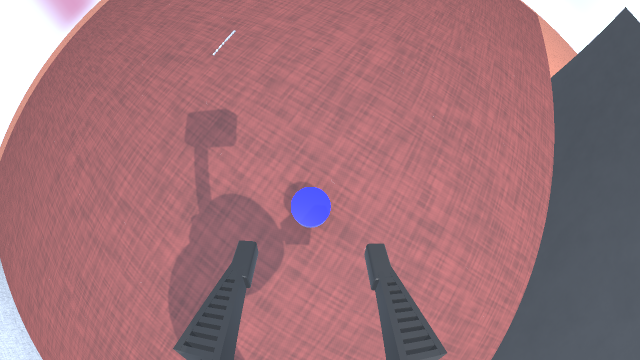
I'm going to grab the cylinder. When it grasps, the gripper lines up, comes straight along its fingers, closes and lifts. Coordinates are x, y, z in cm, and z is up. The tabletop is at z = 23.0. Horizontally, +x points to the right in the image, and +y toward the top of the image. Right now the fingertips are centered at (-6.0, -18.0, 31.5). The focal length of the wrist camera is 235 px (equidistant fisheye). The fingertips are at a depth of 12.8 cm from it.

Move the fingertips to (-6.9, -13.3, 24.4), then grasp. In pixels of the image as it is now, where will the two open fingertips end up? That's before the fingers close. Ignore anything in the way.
(267, 192) and (336, 194)

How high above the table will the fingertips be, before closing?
1.4 cm

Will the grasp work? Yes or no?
Yes
